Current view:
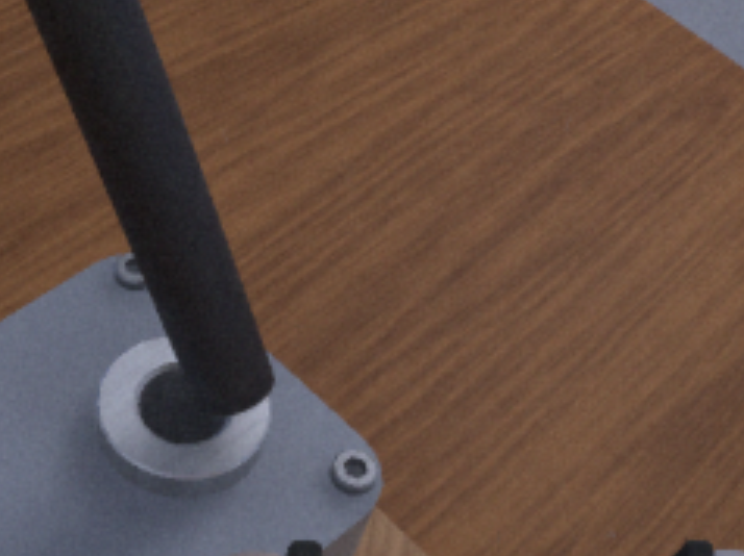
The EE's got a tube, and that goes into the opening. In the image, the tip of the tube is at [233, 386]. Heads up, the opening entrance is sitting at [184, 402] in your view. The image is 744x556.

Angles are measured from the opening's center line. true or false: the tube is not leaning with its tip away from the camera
true

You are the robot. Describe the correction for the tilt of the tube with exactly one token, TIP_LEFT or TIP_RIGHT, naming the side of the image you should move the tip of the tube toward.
TIP_LEFT

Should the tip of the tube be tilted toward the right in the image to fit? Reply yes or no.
no

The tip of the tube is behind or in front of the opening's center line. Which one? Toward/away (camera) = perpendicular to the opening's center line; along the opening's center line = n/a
in front

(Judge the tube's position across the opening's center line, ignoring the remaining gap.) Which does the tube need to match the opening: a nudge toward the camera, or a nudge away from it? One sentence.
It needs a nudge away from the camera.
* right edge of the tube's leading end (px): [274, 380]
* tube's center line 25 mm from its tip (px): [174, 232]
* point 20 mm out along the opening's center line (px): [197, 308]
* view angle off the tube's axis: 50°
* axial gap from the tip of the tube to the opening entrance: 6.6 mm
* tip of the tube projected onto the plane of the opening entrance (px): [228, 414]
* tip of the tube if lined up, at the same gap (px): [188, 374]
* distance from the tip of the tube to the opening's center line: 6.1 mm
